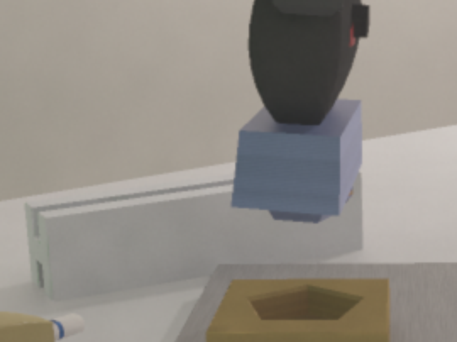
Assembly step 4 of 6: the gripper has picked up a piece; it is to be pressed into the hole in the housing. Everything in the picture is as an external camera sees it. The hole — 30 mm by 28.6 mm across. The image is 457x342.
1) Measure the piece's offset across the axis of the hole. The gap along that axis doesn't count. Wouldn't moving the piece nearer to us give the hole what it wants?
Yes
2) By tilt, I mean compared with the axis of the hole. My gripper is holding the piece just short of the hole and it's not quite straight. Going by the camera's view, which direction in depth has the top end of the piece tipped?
Toward the camera
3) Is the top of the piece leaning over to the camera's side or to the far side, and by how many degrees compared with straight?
To the camera's side, 2 degrees.
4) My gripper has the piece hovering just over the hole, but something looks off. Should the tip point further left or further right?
Further right.
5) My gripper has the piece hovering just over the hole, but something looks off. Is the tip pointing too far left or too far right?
Too far left.
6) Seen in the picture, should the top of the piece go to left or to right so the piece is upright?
left
